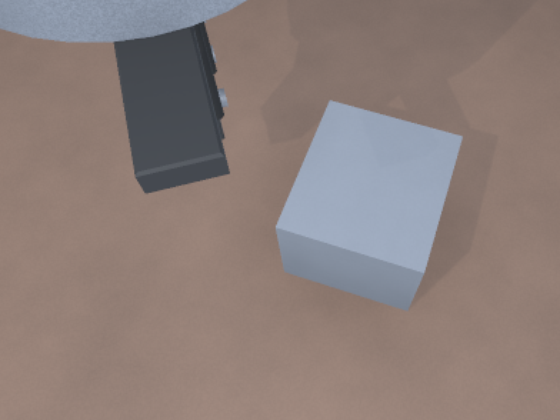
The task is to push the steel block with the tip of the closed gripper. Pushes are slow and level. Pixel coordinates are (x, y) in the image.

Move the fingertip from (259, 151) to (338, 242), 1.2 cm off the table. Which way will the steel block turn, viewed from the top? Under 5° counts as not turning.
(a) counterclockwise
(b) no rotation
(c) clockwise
a
